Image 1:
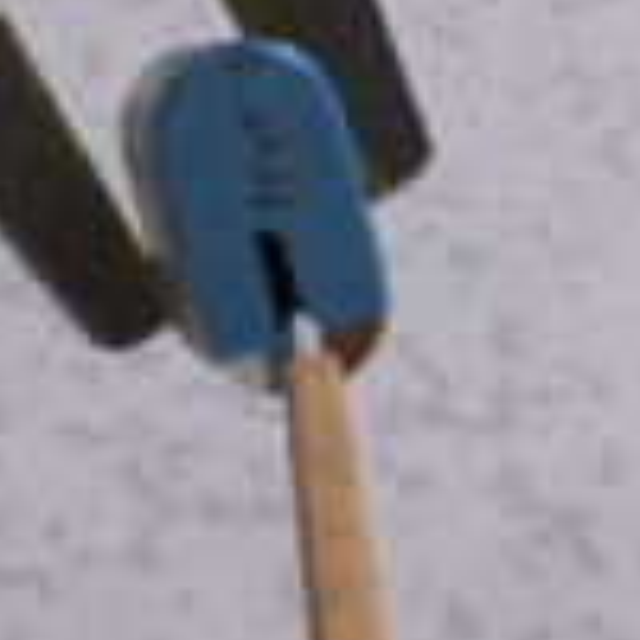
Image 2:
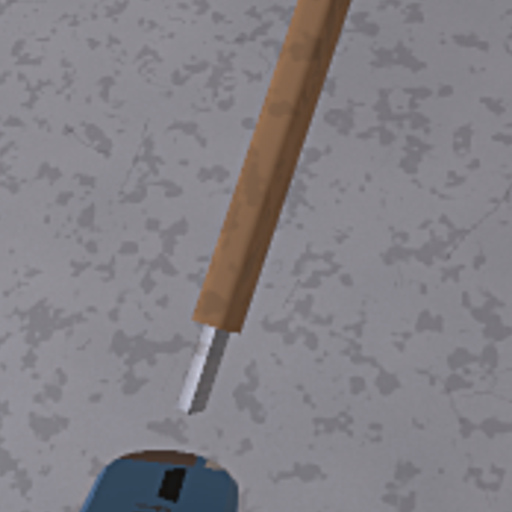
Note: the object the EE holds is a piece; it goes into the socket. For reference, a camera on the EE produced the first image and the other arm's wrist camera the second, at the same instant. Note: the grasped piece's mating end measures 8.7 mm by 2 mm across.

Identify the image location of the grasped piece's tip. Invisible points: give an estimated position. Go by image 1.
(307, 361)
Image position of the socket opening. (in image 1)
(280, 280)
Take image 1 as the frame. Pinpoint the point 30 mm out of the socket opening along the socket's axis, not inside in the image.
(379, 318)
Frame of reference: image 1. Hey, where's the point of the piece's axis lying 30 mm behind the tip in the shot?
(333, 559)
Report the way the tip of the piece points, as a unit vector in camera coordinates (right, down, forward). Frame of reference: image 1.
[-0.01, -0.34, 0.94]
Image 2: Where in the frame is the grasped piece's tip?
(189, 409)
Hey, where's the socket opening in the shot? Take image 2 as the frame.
(172, 483)
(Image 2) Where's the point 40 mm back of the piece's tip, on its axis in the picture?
(296, 88)
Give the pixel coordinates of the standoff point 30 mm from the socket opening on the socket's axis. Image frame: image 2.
(181, 225)
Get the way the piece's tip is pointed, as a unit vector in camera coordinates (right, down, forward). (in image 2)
[-0.32, 0.95, -0.01]
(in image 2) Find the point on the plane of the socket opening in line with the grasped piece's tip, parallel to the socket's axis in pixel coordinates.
(187, 463)
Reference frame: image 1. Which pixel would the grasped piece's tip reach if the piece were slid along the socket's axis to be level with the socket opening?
(287, 350)
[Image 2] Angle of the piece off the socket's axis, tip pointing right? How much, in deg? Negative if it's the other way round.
-16
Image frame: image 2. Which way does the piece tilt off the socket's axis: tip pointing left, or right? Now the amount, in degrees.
Left, 16°
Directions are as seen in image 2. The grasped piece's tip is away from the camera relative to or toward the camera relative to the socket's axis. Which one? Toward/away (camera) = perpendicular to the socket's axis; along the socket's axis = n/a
Away
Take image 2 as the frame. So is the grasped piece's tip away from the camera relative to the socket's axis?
Yes
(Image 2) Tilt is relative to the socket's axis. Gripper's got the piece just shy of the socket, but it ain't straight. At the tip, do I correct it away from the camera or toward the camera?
Away
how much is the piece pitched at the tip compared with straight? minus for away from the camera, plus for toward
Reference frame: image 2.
+14°
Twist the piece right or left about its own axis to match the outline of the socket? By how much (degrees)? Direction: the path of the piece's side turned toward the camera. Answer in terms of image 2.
Right, 9°
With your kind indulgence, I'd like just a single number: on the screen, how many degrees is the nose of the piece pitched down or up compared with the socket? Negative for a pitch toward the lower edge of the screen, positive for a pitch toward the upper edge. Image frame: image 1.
+19°
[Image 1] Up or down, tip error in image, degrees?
Up 19°
